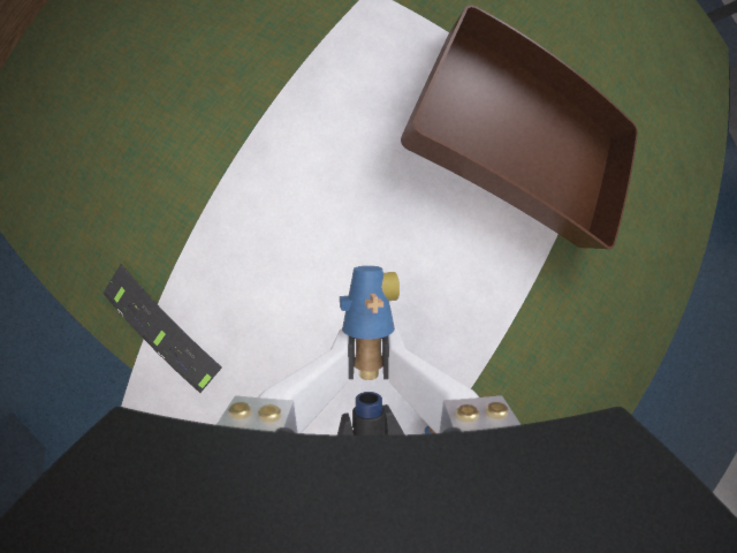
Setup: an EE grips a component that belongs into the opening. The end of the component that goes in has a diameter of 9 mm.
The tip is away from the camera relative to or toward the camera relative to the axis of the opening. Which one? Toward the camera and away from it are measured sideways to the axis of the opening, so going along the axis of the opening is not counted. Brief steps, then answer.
Tip at (368, 375), opening at (368, 398)
Gap along the axis ≈ 11.2 mm
Pushed straight in, it lands at (368, 395)
Its miss has a component of 2.4 px away from the camera
Scale that way ≈ 1.17 px/mm
Offset = 2.4 / 1.17 = 2.1 mm
Answer: Away

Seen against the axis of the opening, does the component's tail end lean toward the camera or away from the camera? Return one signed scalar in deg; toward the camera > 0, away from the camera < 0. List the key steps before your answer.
If it were straight, the component would be seen about 60° from end-on
It's seen about 60° from end-on
Its tail end leans 60 - 60 = 0°
Answer: 0

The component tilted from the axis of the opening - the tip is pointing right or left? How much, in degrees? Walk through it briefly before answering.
Tip at (368, 375)
30 mm back along its center line: (368, 314)
If it were straight, that would be at (368, 314)
The difference has a component of 0.4 px left
At about 2.36 px/mm, that's 0.4 / 2.36 = 0.2 mm
Its tail end leans asin(0.2 / 30) = 0° that way
Answer: 0°
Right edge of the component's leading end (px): (378, 375)
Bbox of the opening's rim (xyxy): [358, 393, 378, 403]
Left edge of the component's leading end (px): (359, 375)
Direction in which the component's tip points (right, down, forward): [0.01, 0.97, 0.23]
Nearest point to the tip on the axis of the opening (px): (368, 377)
